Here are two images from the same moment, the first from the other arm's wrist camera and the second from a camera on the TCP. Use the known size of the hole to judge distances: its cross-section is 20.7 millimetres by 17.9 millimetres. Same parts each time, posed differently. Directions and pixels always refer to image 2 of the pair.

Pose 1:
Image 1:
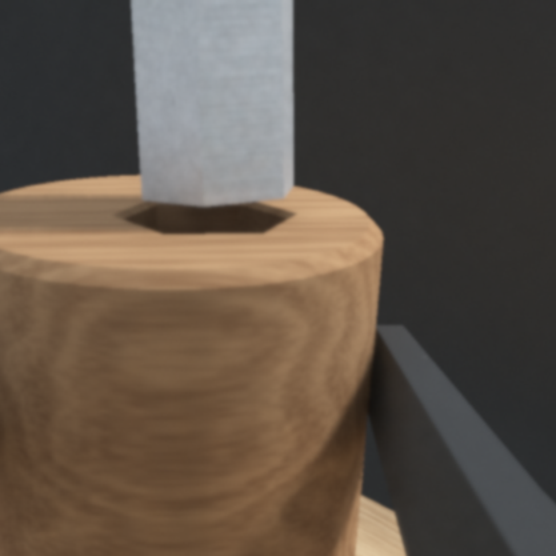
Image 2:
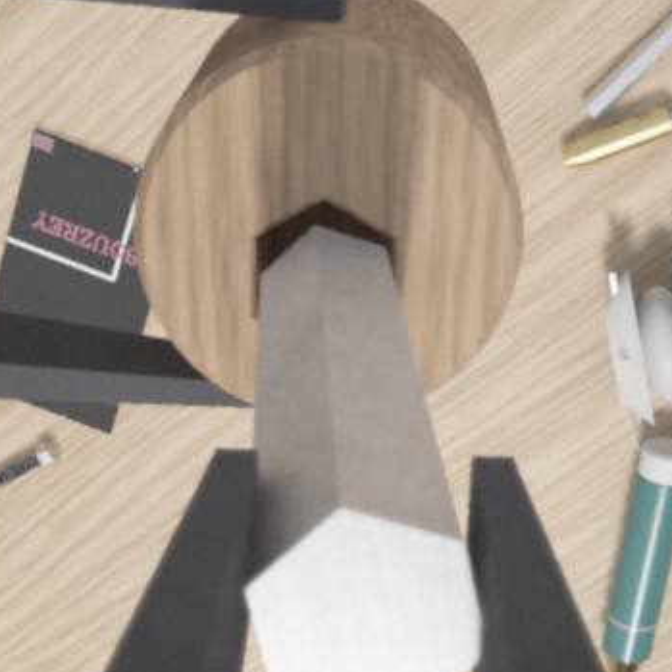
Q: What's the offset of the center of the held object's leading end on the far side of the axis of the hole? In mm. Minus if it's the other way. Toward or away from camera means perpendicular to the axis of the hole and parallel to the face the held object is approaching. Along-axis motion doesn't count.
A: 1.6

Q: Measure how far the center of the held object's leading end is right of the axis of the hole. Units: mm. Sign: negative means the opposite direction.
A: 1.3

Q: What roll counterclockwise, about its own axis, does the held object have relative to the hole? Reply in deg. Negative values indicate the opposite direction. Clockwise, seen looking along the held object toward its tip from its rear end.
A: 13.3

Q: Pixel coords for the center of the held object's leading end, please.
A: (330, 296)

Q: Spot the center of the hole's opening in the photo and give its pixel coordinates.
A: (323, 278)

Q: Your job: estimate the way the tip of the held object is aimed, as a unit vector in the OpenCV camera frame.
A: [-0.04, -0.41, 0.91]

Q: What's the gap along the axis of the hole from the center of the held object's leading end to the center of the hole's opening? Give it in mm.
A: 2.3 mm

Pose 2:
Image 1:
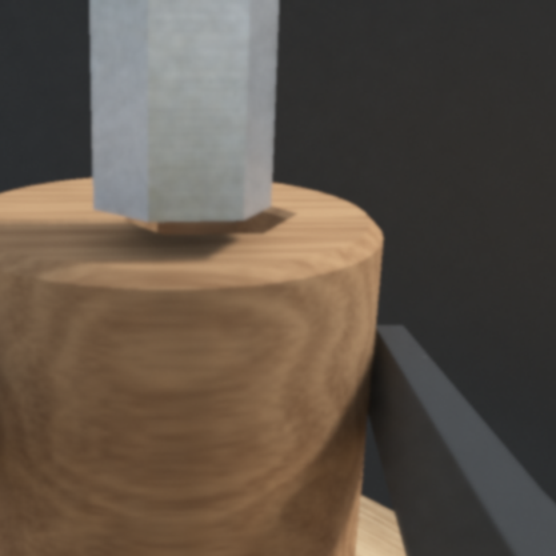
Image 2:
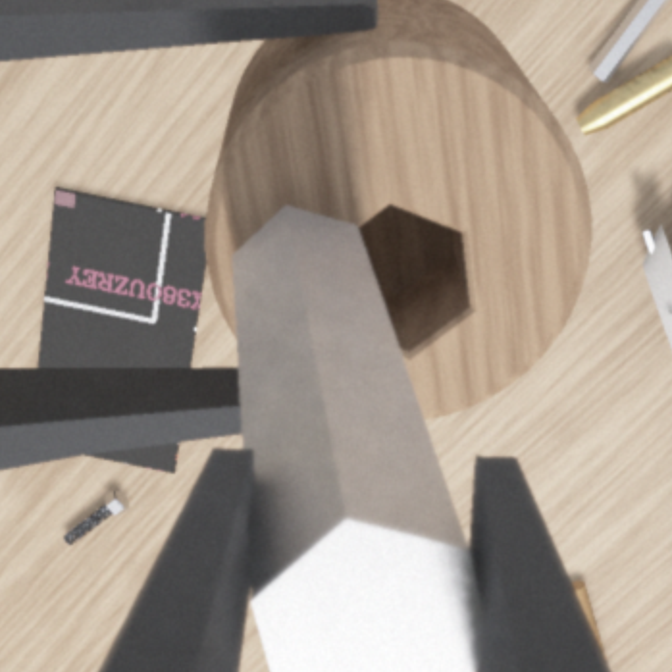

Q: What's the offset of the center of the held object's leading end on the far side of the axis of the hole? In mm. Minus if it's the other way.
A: -2.9

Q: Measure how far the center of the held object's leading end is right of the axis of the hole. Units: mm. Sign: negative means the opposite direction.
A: -12.7

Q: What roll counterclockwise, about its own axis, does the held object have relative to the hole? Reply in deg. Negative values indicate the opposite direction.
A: 4.3

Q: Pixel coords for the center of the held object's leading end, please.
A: (303, 276)

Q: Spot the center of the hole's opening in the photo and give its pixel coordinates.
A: (400, 281)

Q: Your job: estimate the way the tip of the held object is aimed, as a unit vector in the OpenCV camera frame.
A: [-0.08, -0.44, 0.89]

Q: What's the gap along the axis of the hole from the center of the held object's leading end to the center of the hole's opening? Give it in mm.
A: 3.6 mm

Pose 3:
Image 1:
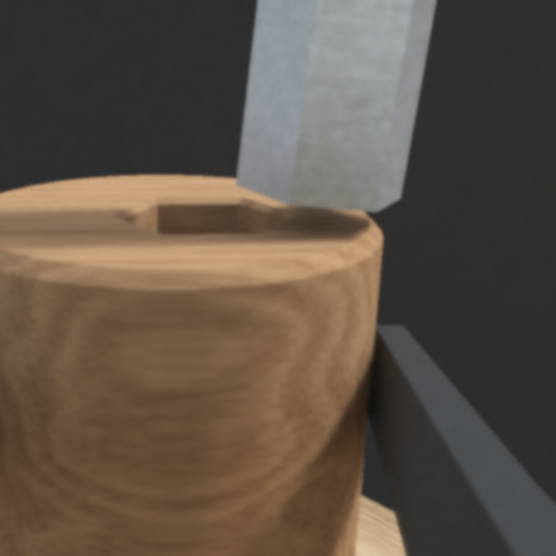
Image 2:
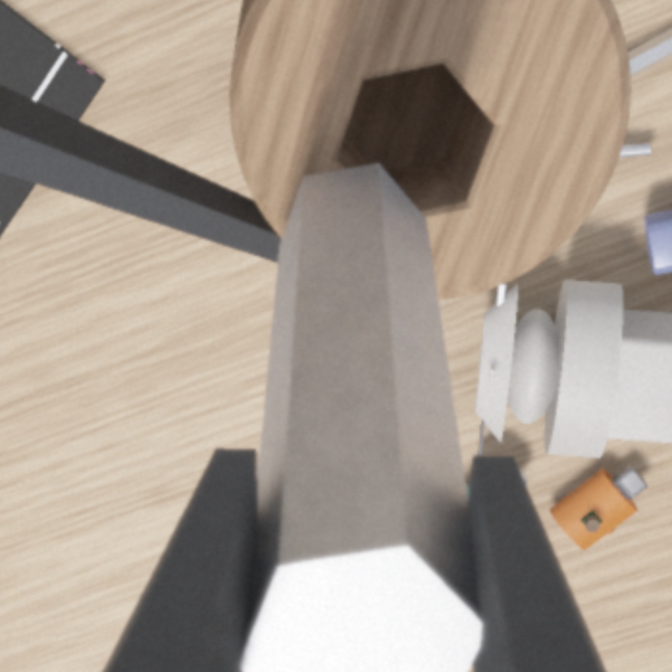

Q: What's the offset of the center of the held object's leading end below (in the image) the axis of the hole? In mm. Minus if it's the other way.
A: 10.5

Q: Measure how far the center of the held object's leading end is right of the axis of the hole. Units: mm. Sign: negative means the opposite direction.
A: -8.2

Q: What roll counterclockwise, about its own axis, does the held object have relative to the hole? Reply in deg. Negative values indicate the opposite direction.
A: -0.9

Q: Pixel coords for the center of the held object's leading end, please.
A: (352, 232)

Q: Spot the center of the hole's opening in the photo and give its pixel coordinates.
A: (415, 143)

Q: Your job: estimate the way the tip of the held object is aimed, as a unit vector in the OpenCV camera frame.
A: [0.00, -0.52, 0.86]

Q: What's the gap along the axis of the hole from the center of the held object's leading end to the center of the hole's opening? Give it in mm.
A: 3.5 mm

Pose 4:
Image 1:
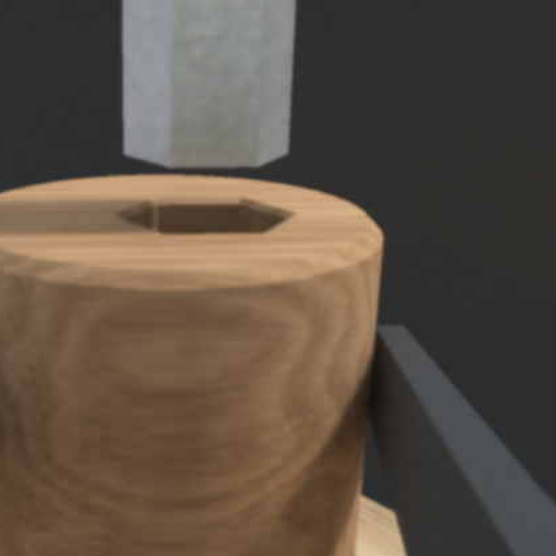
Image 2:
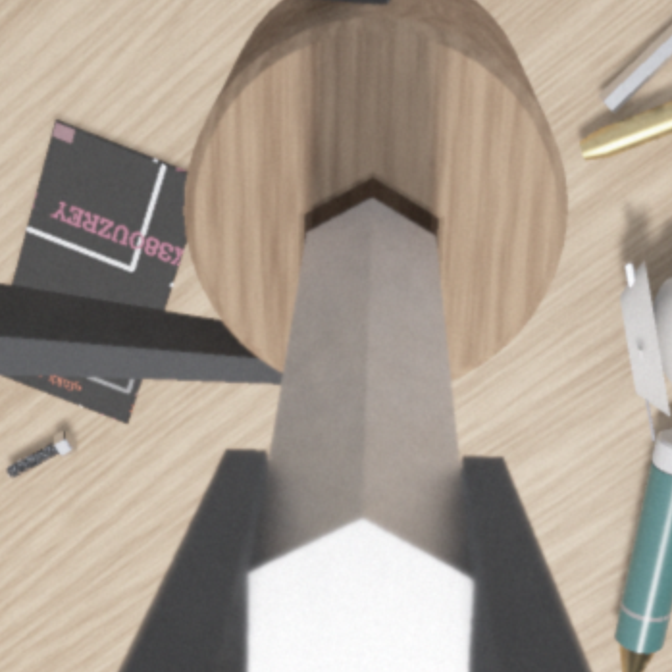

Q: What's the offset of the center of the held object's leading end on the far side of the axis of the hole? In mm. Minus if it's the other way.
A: 0.0

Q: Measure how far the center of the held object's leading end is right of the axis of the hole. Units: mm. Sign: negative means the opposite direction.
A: 0.0

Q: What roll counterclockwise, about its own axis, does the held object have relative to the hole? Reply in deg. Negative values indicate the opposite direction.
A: 0.0

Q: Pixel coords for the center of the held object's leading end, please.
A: (370, 271)

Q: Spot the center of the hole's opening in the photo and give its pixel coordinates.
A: (370, 255)

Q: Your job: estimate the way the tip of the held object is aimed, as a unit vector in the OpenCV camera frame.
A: [0.02, -0.45, 0.89]

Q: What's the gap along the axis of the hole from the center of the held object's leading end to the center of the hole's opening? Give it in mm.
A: 7.1 mm

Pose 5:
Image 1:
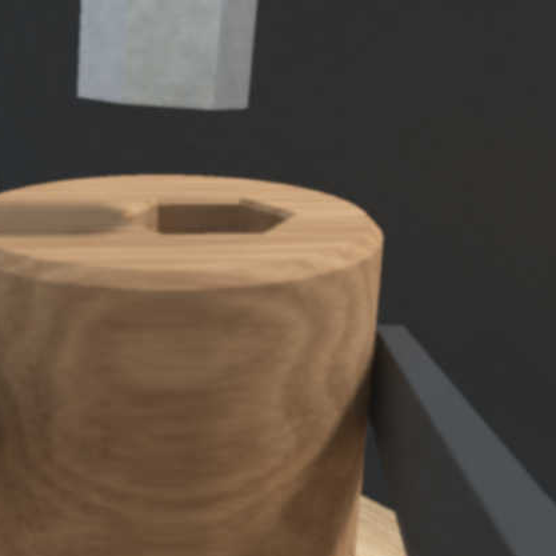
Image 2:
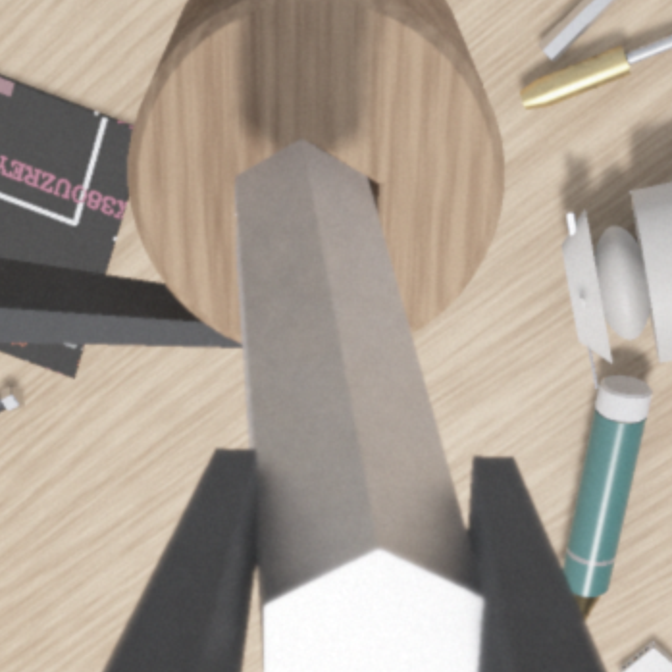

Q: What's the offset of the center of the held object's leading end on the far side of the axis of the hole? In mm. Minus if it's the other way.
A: -5.2

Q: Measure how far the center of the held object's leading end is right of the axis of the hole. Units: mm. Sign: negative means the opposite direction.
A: -1.6

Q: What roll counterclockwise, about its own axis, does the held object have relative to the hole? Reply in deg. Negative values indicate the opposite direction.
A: -0.1

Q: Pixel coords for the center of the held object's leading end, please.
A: (300, 212)

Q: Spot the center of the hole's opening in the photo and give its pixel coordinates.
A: (312, 221)

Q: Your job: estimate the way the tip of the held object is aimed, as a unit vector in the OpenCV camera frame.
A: [-0.09, -0.55, 0.83]

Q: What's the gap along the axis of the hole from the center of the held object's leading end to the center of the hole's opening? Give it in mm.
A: 13.2 mm

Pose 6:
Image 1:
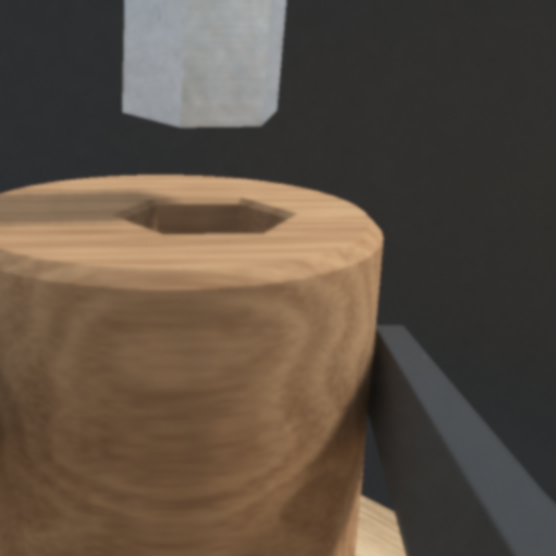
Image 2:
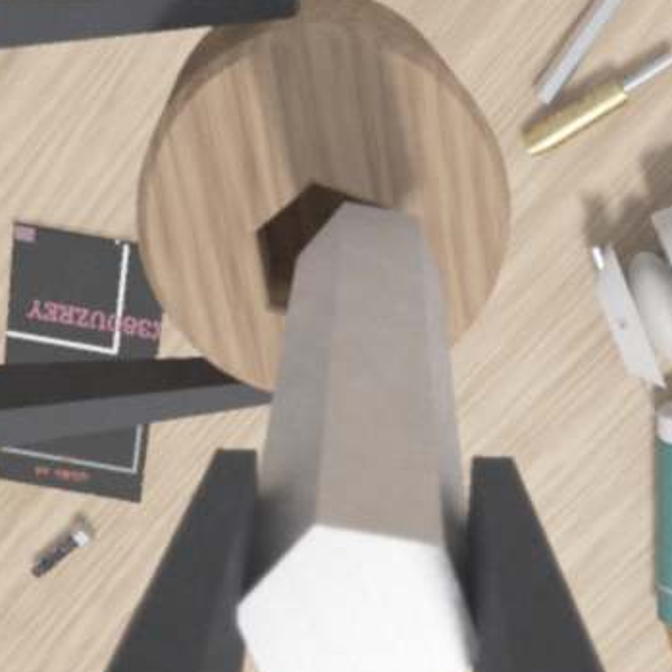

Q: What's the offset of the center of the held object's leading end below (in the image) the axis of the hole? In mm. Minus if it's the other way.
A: -1.1

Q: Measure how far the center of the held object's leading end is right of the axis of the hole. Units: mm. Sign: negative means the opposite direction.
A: 5.3

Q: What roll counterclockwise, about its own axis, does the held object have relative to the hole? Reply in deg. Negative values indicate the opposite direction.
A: 10.4

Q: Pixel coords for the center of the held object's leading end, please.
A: (370, 271)

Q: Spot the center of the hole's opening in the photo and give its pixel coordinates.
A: (326, 258)

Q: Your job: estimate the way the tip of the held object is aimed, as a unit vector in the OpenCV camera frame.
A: [0.02, -0.45, 0.89]

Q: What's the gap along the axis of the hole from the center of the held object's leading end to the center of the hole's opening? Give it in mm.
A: 11.3 mm
